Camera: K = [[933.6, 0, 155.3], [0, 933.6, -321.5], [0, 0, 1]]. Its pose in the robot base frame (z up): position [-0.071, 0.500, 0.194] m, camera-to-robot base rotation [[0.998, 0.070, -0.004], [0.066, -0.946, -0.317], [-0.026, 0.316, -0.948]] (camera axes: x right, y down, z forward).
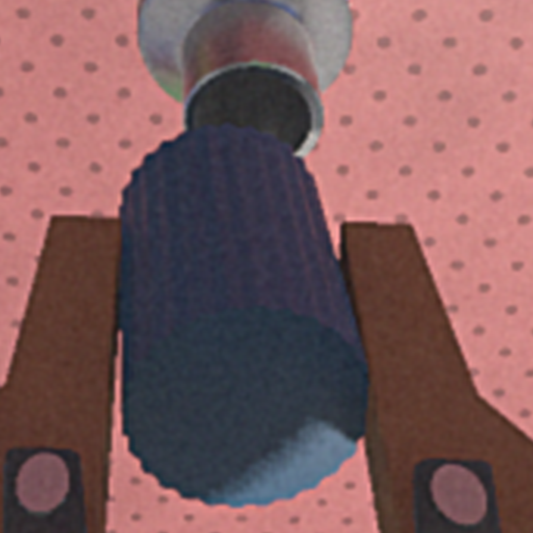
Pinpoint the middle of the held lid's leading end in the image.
(219, 210)
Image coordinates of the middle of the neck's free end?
(253, 121)
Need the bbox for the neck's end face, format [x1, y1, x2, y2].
[181, 63, 324, 177]
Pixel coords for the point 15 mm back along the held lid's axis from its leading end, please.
(234, 316)
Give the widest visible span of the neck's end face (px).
143
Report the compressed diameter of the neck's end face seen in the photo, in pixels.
113
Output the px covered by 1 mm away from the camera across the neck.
5.9
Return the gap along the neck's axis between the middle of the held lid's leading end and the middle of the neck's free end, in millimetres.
9.8
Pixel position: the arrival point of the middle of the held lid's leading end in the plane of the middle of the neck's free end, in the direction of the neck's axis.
(216, 149)
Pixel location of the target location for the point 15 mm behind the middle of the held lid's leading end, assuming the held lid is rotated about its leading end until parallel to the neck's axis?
(224, 326)
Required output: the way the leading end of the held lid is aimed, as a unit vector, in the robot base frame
[-0.06, -0.10, -0.99]
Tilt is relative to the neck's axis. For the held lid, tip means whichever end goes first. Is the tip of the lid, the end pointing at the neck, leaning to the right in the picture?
No
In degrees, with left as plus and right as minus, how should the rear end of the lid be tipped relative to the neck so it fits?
+4°
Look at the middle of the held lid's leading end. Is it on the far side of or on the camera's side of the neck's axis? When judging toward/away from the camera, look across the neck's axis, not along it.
far side
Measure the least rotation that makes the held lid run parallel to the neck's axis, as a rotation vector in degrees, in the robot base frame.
[5, -4, 0]
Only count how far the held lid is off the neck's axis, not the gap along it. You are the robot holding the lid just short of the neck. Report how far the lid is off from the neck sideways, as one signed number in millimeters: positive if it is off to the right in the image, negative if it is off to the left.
-5.2 mm
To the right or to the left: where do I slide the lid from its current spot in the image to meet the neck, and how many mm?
To the right, 5.2 mm
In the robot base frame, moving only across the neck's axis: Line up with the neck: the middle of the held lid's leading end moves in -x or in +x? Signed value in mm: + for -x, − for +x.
-4.5
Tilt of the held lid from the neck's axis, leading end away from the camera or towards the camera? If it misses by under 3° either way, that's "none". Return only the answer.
away
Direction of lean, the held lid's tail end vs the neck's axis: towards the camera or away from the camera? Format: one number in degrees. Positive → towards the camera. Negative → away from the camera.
5
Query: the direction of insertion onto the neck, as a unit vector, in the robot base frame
[0.00, 0.00, -1.00]
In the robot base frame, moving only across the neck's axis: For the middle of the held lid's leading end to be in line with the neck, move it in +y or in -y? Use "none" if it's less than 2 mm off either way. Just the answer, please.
+y
